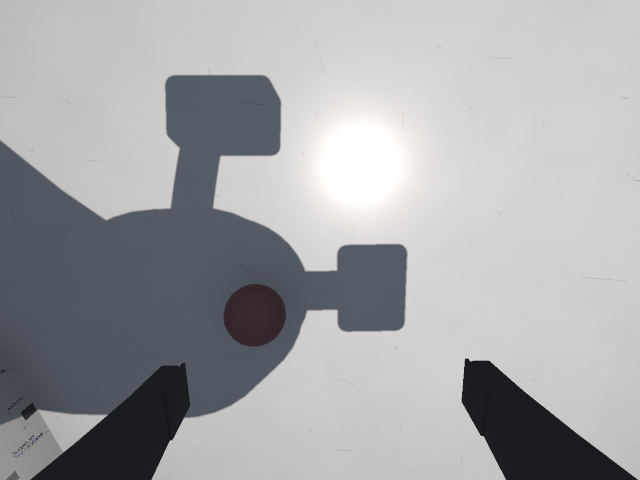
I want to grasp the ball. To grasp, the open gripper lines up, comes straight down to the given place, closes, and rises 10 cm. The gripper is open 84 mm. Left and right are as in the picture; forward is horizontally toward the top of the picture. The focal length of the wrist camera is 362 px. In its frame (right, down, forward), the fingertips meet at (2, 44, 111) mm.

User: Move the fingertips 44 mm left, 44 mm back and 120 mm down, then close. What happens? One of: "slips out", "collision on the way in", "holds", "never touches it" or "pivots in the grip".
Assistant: holds

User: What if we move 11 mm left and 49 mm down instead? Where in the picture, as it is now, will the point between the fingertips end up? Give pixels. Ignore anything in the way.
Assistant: (299, 313)

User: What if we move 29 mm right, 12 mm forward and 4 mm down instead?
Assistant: (419, 340)

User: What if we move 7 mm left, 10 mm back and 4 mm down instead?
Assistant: (302, 401)

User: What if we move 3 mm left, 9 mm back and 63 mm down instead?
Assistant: (318, 317)

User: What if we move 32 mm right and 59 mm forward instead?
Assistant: (446, 188)
